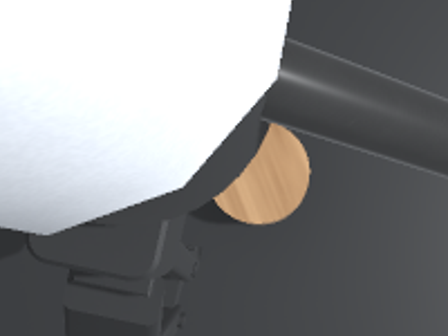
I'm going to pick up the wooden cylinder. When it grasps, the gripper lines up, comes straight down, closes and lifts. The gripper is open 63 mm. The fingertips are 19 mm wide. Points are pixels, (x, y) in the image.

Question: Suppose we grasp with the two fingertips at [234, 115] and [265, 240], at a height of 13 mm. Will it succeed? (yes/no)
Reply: yes
